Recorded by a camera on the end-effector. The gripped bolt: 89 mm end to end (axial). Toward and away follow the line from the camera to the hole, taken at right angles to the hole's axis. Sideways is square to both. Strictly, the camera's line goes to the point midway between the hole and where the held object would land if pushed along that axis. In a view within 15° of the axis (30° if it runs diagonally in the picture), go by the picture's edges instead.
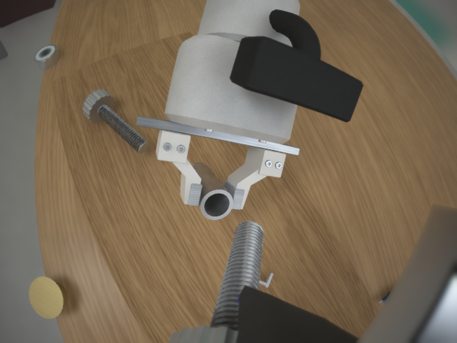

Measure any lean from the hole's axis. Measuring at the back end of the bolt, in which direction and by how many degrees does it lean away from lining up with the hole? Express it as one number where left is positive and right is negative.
+24.8°

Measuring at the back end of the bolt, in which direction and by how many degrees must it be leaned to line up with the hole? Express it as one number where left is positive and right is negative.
-24.8°

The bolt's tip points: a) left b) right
b

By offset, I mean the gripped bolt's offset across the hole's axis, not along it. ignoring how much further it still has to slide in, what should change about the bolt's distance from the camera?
make it closer

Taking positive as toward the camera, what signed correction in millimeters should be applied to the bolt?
+6 mm

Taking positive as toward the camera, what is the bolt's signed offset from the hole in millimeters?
-6 mm

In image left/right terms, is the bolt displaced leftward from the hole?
No
